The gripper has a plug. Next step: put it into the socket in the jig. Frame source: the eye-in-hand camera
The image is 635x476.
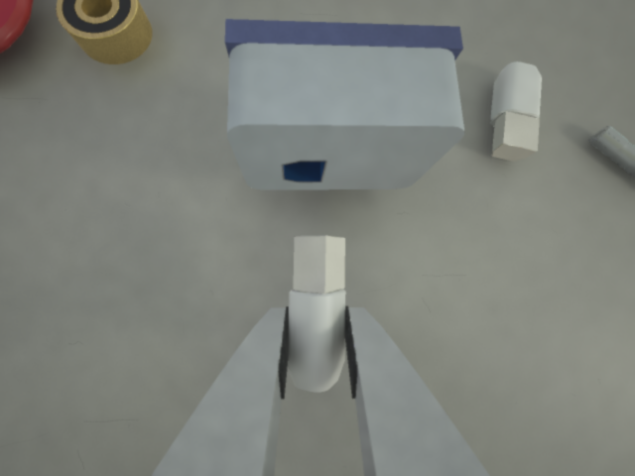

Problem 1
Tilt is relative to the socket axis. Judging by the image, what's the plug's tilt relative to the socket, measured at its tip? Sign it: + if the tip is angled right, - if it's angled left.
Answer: 3°
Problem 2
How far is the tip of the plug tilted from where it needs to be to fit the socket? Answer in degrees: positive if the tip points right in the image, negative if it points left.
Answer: +3°
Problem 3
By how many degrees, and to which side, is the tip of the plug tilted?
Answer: 3° to the right
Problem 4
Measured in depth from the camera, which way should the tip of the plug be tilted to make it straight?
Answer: Away from the camera
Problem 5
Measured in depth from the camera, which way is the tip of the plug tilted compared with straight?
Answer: Toward the camera
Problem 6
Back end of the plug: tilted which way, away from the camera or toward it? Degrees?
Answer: Away from the camera, 9°
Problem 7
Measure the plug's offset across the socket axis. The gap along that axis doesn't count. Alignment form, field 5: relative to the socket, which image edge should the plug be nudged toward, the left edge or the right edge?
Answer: Left edge
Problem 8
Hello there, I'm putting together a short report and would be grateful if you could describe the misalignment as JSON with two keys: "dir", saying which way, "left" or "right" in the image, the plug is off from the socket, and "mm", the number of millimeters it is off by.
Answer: {"dir": "right", "mm": 4.6}
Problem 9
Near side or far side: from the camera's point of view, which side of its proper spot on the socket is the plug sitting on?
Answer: Far side
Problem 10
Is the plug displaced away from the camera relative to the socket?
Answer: Yes
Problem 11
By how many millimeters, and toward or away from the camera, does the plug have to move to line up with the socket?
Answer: 4.5 mm toward the camera.
